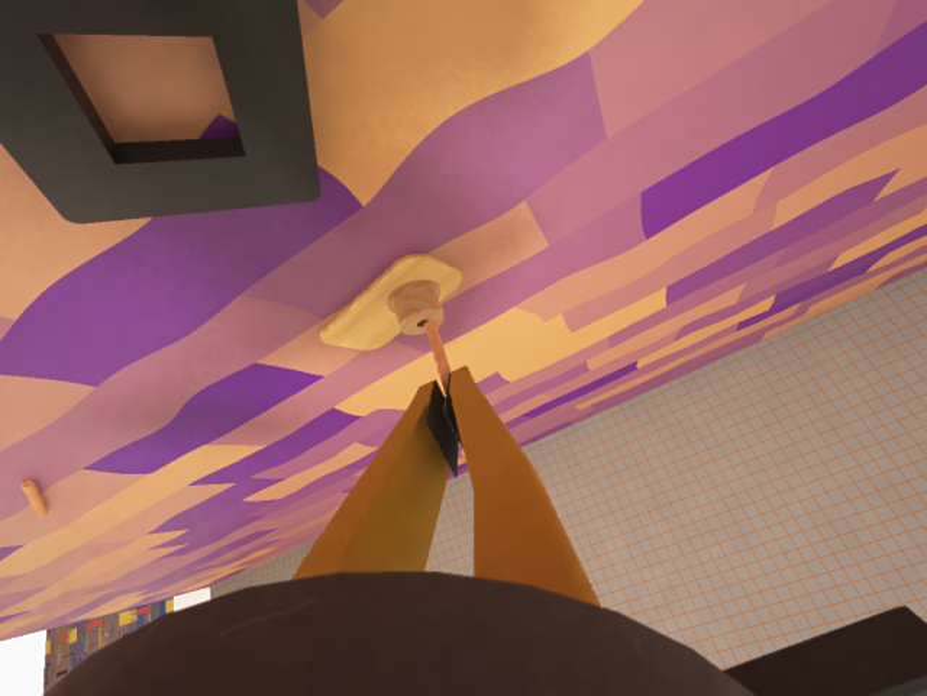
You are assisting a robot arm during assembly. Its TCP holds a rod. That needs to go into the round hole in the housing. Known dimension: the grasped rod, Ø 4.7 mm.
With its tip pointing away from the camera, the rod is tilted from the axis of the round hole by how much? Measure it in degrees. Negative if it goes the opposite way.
-1

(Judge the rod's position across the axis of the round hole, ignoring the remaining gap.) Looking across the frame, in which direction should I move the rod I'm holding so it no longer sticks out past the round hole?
To the left.
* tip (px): (429, 322)
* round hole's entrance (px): (423, 323)
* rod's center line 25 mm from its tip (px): (446, 378)
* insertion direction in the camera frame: [-0.33, -0.85, 0.40]
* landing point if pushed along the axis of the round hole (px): (429, 321)
